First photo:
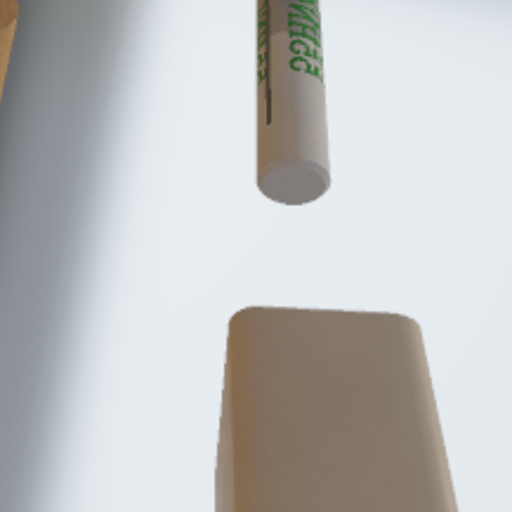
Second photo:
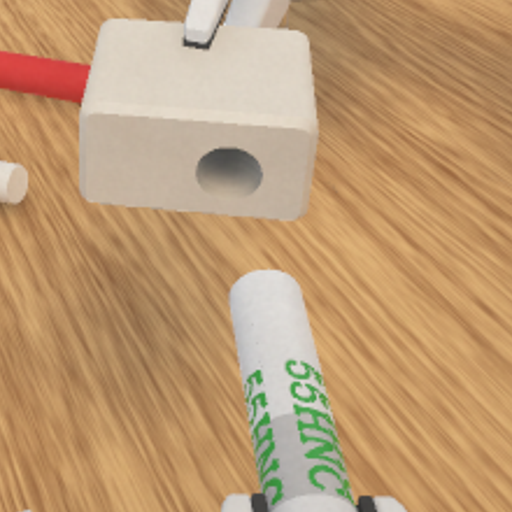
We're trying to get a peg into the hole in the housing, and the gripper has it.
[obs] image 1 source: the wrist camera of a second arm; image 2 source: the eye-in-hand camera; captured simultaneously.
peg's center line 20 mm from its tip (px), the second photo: [287, 403]
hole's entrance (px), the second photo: [228, 174]

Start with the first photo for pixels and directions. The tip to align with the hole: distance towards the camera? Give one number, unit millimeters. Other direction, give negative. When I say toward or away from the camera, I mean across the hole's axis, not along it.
-5.3

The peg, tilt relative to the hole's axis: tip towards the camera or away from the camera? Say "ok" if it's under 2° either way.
away

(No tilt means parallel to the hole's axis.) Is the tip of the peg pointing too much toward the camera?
No

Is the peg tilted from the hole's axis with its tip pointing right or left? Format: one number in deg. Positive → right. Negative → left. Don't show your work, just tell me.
-3

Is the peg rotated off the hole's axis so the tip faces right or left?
left
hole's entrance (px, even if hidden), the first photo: [305, 372]
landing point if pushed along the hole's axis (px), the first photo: [309, 345]
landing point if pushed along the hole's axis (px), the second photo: [261, 177]

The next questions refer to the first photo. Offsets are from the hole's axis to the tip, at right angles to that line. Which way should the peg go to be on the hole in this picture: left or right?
left
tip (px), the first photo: [293, 186]
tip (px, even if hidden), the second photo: [264, 293]
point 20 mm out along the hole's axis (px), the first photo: [293, 249]
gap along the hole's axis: 26.9 mm
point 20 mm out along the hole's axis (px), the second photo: [227, 256]
